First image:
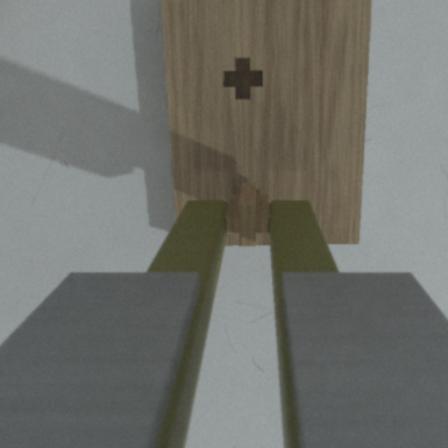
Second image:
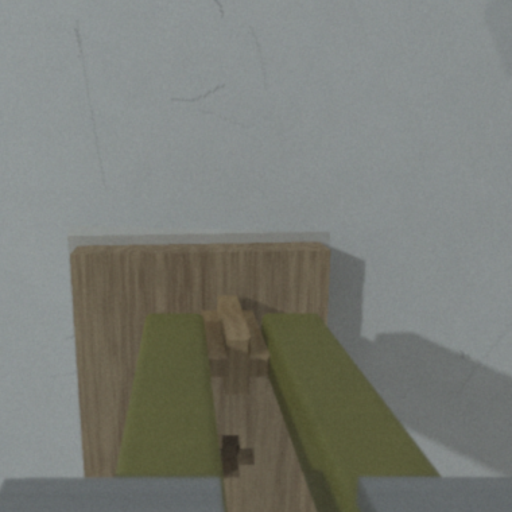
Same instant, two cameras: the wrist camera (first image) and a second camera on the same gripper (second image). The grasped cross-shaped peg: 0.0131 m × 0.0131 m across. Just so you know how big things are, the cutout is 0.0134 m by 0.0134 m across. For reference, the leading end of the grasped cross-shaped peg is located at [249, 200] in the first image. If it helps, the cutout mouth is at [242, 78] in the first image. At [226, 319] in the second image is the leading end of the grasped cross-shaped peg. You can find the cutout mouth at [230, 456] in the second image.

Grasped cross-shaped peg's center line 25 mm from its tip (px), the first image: [247, 221]
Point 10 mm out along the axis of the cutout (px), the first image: [241, 78]
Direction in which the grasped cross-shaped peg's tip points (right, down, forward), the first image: [0.00, -0.29, 0.96]
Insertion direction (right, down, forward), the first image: [0.00, -0.29, 0.96]
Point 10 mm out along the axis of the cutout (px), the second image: [234, 479]
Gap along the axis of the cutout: 2 mm
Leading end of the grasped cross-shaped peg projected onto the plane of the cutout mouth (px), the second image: [225, 317]
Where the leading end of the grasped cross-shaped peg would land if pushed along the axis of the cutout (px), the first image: [249, 199]
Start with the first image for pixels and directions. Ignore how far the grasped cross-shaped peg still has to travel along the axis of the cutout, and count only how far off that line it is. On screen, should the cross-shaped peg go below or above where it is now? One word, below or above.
above
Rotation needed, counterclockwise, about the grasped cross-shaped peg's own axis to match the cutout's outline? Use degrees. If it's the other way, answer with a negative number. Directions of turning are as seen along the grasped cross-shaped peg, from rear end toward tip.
+0.8
